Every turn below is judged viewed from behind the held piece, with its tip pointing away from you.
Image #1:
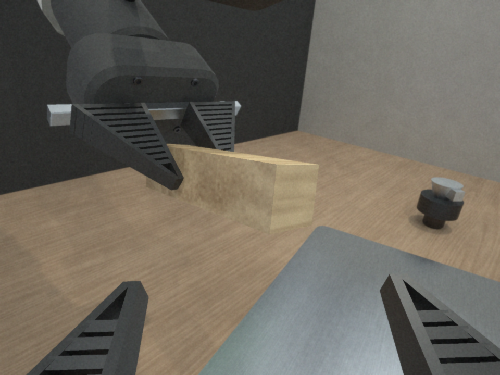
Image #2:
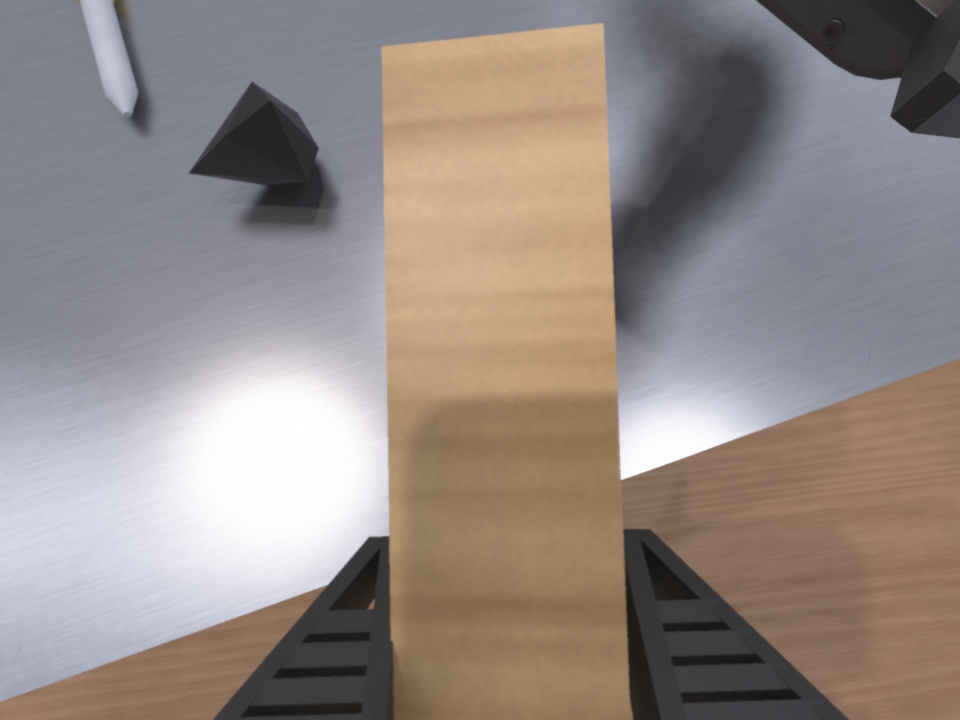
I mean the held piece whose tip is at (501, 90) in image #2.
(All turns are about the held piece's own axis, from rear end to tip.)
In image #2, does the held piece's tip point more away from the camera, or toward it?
Away

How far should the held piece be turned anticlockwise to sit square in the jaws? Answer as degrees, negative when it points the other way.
-8.6
